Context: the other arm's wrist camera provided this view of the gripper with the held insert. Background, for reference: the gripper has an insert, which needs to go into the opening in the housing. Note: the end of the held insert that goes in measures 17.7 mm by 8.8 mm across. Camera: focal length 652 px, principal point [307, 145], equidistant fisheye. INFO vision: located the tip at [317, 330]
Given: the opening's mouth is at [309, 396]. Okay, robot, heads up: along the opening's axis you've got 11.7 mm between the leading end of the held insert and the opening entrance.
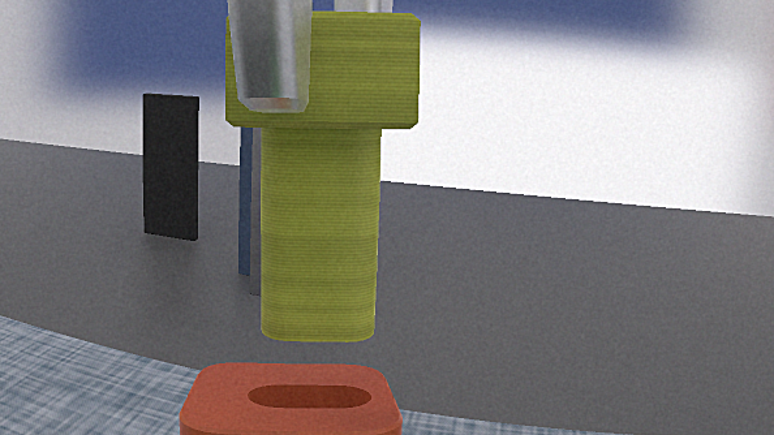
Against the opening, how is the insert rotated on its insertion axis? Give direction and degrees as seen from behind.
Clockwise 2°
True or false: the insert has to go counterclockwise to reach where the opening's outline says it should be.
True.
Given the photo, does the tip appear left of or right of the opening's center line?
Right
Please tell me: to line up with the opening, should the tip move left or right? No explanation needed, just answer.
Left
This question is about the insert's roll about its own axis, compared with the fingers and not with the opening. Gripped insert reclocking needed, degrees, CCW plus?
-20°
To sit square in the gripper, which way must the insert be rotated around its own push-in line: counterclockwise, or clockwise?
It must be rotated clockwise, by 20 degrees.
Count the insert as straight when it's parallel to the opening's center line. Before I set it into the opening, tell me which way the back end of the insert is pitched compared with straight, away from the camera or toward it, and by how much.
Toward the camera by 9°
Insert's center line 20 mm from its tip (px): [320, 206]
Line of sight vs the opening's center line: 70°
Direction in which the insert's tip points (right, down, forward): [-0.01, 0.99, 0.12]
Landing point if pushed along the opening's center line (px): [316, 399]
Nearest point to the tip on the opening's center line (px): [310, 327]
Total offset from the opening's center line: 2.0 mm
